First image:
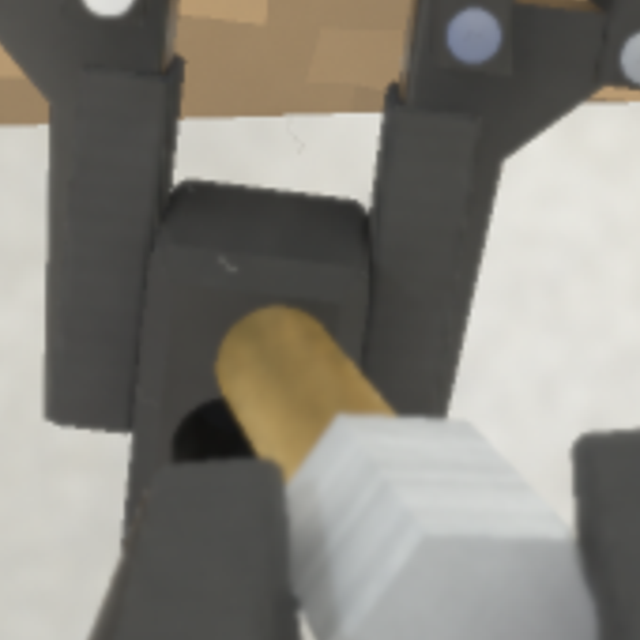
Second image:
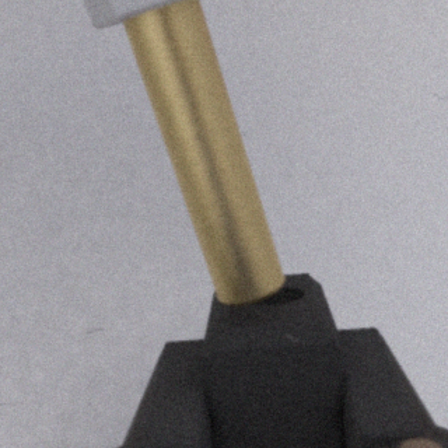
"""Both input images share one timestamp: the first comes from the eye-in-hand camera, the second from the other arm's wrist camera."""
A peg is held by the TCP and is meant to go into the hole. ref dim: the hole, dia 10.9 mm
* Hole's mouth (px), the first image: (232, 454)
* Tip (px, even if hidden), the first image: (273, 361)
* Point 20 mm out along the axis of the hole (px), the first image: (217, 558)
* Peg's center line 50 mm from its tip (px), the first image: (432, 588)
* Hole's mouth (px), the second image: (270, 295)
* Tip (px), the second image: (253, 293)
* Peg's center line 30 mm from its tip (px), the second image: (184, 83)
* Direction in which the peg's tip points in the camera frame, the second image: [0.30, 0.88, 0.36]
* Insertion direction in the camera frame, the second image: [0.08, 0.96, 0.27]
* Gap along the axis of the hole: 3 mm
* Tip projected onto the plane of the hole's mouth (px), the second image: (254, 315)
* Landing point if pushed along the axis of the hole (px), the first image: (275, 347)
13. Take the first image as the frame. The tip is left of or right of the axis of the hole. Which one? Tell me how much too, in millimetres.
Right, 2 mm
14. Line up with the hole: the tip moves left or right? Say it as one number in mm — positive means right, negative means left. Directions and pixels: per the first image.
-2
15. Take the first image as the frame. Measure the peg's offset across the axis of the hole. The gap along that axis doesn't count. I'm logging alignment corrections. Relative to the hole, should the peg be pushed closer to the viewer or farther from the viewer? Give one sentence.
It should be pushed farther from the viewer.
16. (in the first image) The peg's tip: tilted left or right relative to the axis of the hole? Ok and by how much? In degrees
Left, 13 degrees
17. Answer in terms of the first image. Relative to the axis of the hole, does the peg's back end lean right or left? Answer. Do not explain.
Right
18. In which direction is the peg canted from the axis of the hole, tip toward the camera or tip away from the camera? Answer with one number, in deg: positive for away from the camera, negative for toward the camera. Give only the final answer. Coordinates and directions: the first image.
6
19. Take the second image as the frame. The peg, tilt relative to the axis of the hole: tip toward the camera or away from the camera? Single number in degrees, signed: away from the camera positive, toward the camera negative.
6
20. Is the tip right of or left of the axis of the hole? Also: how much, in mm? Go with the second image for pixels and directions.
Left, 3 mm
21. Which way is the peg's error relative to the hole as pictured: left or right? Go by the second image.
Left
